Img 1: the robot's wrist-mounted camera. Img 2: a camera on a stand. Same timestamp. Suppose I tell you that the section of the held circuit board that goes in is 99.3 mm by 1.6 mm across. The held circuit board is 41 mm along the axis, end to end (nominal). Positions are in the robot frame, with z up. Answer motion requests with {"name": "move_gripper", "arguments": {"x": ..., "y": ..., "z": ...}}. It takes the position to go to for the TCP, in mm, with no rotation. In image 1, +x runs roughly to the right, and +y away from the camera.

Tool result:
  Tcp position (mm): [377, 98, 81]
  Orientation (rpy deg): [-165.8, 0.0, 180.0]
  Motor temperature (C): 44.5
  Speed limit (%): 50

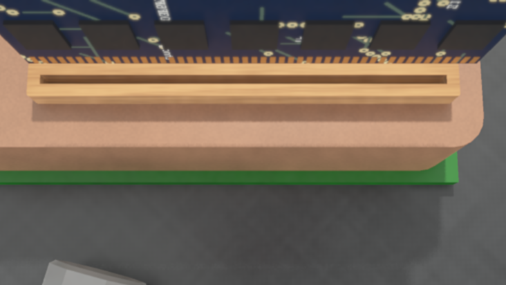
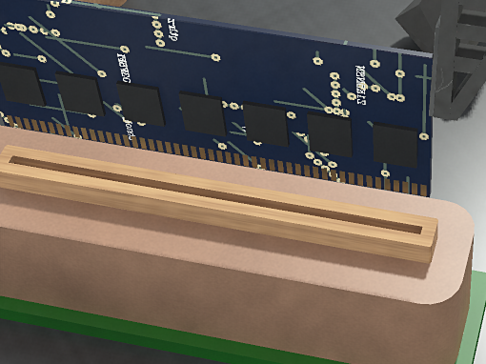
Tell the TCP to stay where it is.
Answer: {"name": "move_gripper", "arguments": {"x": 377, "y": 98, "z": 81}}
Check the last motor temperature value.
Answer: 44.5 C
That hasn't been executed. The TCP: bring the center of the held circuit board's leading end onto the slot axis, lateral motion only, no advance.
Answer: {"name": "move_gripper", "arguments": {"x": 375, "y": 99, "z": 81}}
